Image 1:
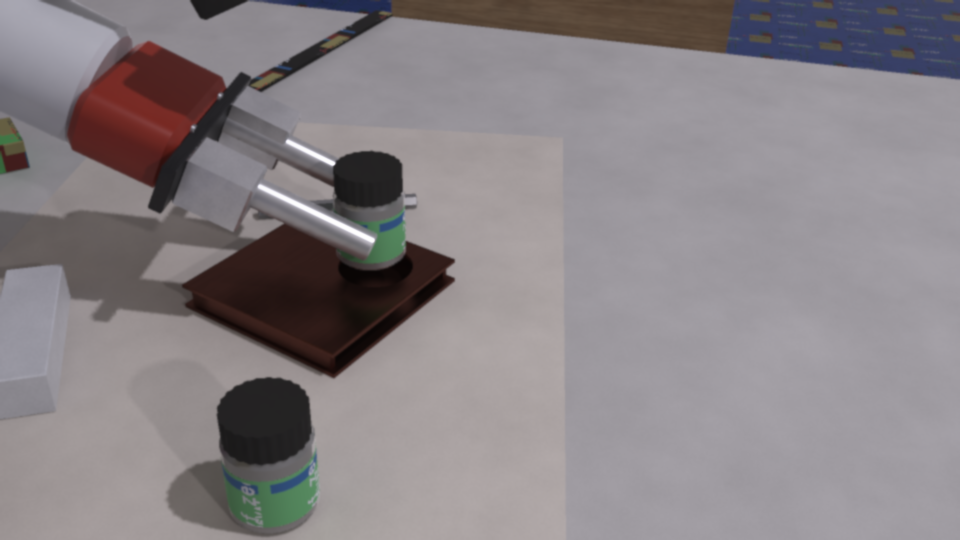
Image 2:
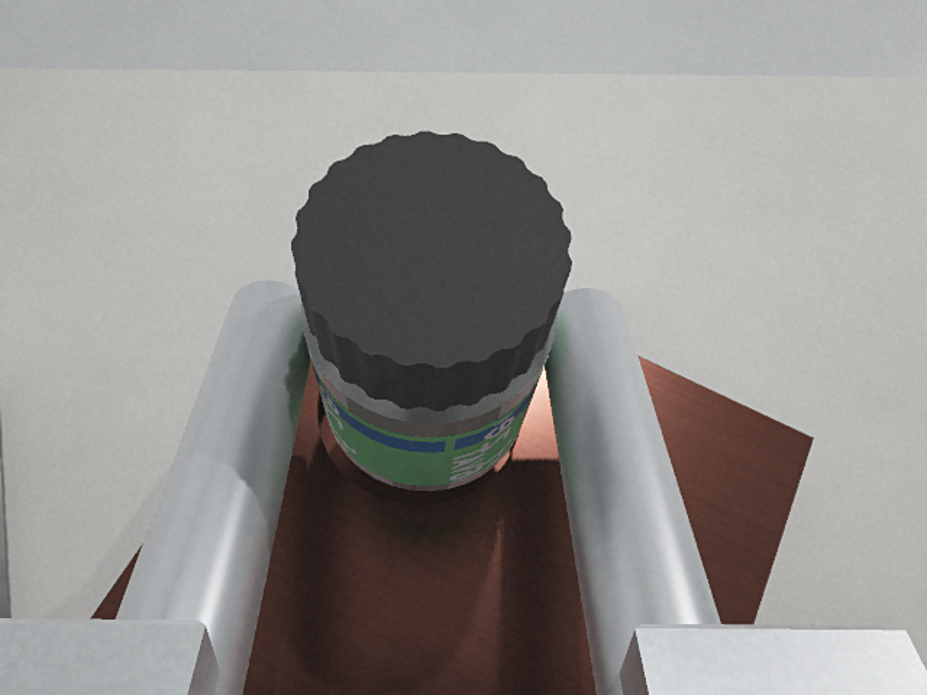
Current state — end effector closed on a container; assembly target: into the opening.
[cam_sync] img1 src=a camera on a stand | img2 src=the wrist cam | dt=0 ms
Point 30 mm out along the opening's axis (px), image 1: (373, 210)
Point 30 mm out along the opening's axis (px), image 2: (420, 323)
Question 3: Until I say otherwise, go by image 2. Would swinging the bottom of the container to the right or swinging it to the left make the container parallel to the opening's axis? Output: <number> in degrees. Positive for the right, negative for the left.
+1
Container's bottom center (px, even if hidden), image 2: (426, 397)
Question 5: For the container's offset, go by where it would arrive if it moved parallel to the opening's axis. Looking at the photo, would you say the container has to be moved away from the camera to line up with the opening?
Yes
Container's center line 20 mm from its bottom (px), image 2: (428, 343)
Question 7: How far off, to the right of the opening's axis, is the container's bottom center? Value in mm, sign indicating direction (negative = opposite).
+1.0
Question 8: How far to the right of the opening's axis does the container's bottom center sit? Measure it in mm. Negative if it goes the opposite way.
+1.0
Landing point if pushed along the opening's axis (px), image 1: (371, 266)
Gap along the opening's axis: 7.4 mm
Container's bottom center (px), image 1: (371, 253)
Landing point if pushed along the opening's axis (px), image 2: (425, 413)
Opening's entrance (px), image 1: (375, 266)
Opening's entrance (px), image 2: (420, 403)
